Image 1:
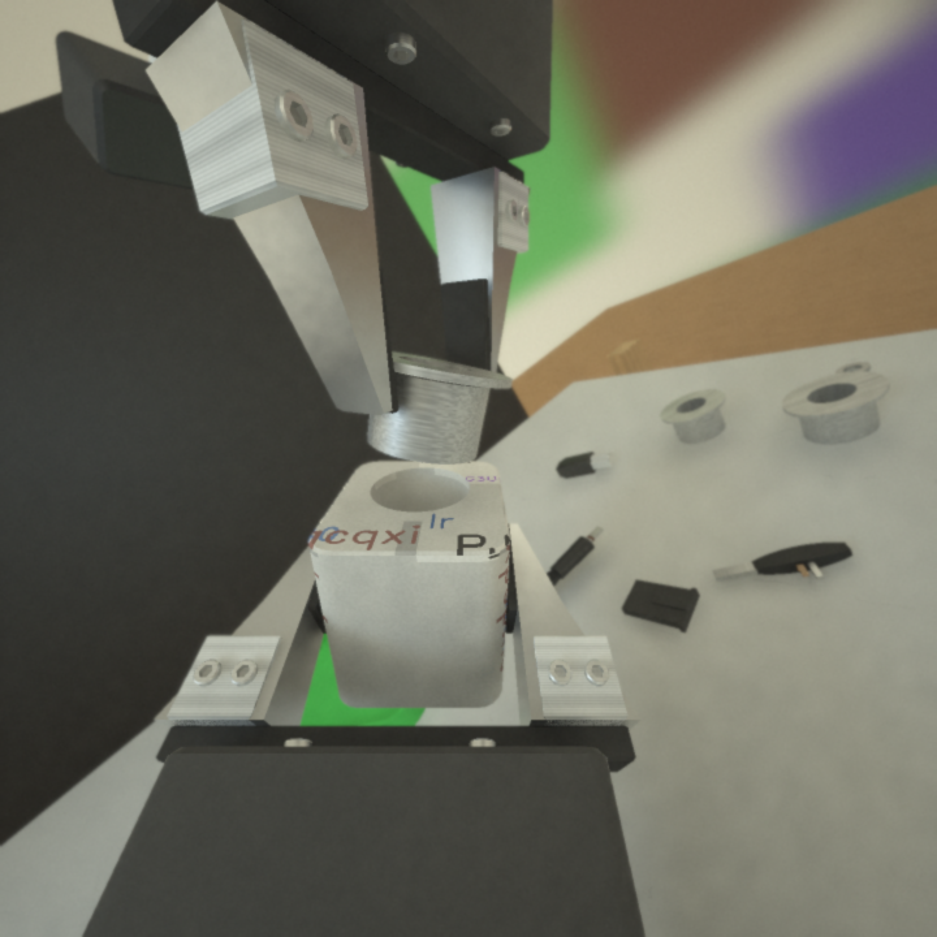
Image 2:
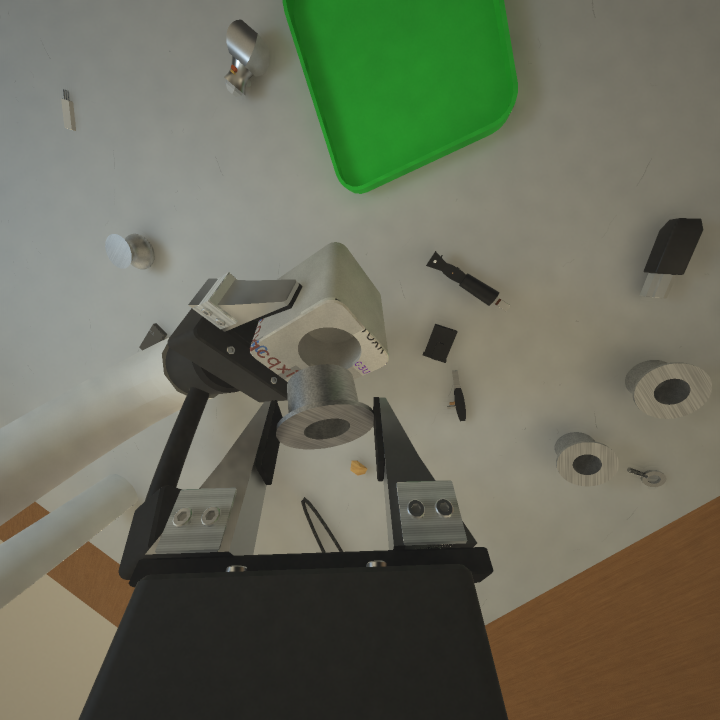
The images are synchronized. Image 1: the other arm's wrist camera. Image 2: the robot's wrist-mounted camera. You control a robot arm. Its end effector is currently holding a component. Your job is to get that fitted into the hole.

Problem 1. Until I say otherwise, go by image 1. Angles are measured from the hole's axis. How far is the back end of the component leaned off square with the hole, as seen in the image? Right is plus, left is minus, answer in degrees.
11.2°

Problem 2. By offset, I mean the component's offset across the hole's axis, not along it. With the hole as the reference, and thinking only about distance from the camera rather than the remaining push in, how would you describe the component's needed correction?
Further from the camera

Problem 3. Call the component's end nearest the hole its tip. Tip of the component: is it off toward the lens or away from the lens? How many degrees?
Toward the lens, 3.5°

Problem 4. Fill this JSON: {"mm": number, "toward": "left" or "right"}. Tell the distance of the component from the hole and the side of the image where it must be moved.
{"mm": 1, "toward": "left"}

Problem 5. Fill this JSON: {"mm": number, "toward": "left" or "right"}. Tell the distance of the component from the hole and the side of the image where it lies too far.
{"mm": 1, "toward": "right"}

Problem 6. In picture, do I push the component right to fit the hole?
No
